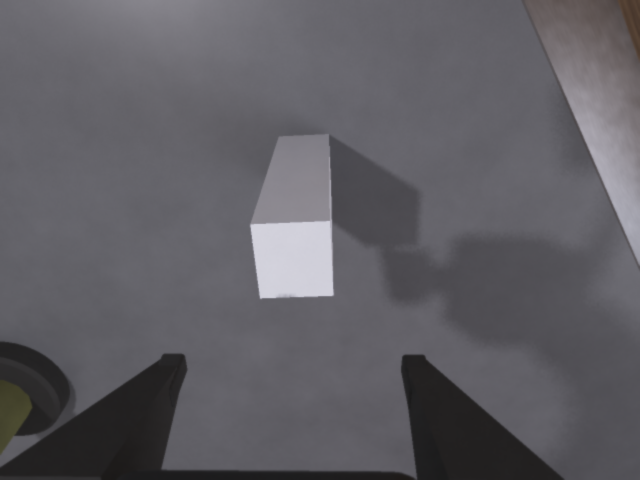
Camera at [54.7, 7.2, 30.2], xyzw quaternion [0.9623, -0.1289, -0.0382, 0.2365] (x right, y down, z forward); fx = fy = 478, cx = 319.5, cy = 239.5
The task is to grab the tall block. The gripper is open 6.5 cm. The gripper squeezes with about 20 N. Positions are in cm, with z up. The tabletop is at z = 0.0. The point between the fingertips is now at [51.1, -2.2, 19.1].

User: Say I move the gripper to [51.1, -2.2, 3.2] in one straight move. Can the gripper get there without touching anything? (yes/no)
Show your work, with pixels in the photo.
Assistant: Path of the gripper's tip: [293, 362] to [309, 178]
Height above the table: 19.1 cm to 3.2 cm
After 11.4 cm, the body of the gripper hits the tall block at [332, 277].
Answer: no

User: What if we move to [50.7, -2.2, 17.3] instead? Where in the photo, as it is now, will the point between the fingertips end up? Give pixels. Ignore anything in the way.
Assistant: [284, 327]

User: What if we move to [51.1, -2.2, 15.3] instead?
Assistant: [299, 292]
